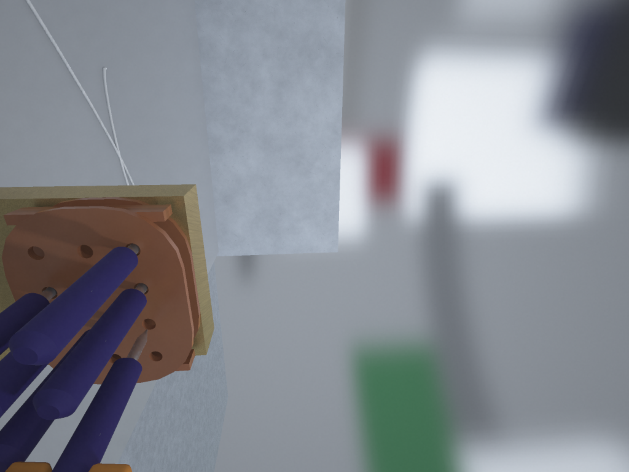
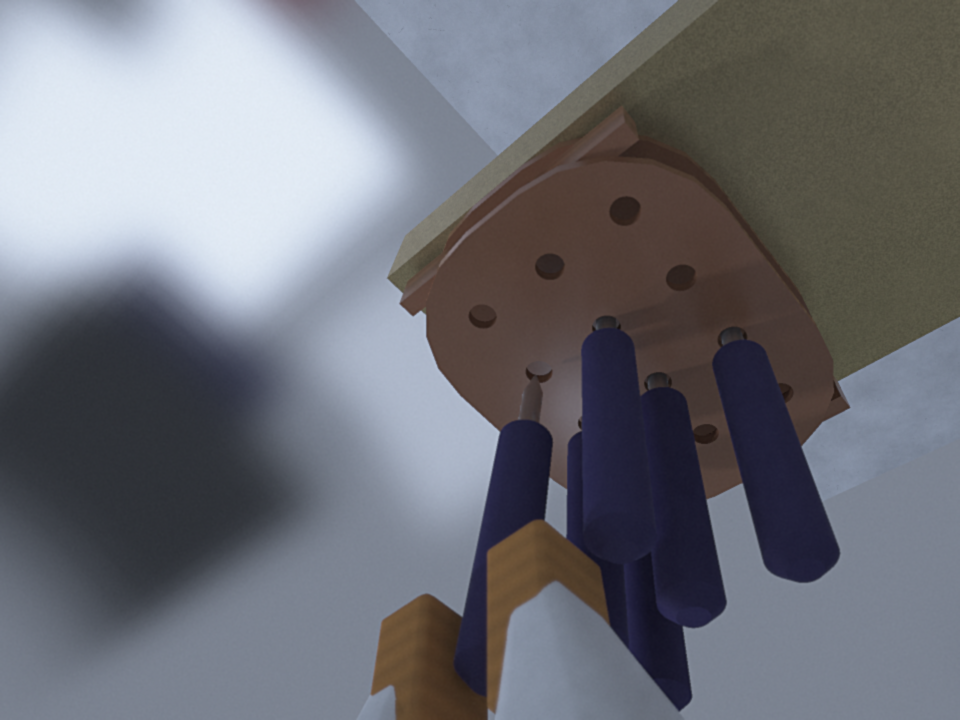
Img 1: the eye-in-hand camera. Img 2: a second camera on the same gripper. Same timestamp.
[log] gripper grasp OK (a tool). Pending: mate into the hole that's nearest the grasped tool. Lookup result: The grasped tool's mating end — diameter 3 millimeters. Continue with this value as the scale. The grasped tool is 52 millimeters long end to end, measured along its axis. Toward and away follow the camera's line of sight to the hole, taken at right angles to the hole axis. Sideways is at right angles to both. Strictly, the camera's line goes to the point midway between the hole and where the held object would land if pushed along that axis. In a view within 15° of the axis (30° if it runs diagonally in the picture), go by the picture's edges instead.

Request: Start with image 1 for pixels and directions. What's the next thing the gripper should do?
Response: Swing the tool's rear end 2° left, pivoting on its leading end. Move the tool 0.6 mm toward the camera. Then guide it straight in.
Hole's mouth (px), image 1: [148, 324]
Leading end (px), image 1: [146, 329]
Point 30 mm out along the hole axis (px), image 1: [100, 405]
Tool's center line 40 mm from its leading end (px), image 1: [78, 464]
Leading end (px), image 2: [535, 376]
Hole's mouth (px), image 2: [539, 372]
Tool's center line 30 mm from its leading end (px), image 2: [513, 519]
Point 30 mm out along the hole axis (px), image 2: [529, 514]
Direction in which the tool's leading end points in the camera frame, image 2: [0.14, -0.56, 0.81]
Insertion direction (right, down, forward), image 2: [0.10, -0.58, 0.81]
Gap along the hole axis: 1.9 mm
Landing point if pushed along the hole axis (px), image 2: [536, 369]
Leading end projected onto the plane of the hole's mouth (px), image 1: [149, 326]
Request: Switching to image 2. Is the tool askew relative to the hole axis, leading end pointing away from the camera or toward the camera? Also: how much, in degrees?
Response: Away, 1°
